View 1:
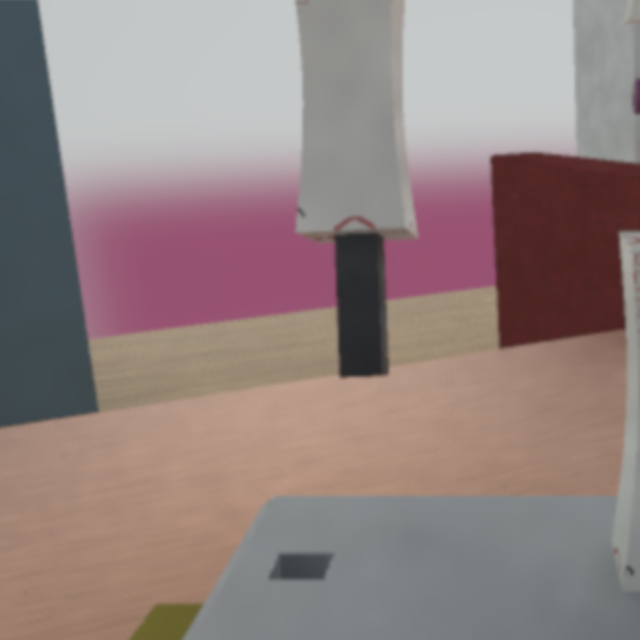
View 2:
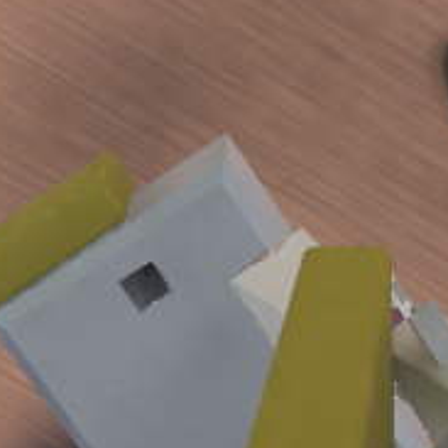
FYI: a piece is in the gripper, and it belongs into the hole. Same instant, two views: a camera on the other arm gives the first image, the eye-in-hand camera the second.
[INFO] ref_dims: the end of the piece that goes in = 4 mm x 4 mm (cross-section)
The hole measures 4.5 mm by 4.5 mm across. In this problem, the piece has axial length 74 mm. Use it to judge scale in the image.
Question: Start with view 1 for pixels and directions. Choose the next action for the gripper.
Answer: Tilt the piece's tail end 15.8 deg toward the camera, pivoting on its tip. Move the piece 6.2 mm left and 13.0 mm toward the camera. Then push it straight in.
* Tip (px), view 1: [364, 376]
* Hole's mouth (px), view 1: [300, 565]
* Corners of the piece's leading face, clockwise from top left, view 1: [339, 378], [347, 377], [389, 375], [382, 376]
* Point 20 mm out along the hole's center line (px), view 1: [287, 328]
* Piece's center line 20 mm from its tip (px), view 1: [357, 162]
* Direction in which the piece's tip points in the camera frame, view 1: [0.04, 1.00, -0.03]
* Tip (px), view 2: [263, 276]
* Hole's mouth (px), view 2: [145, 286]
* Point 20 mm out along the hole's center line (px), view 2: [131, 353]
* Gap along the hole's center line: 11.9 mm
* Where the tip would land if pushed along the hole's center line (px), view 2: [260, 242]
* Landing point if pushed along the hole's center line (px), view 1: [369, 496]
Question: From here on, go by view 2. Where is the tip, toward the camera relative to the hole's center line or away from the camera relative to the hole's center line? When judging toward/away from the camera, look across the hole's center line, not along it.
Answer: Toward
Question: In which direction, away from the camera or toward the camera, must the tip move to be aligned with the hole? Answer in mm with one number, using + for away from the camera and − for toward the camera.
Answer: 5.6
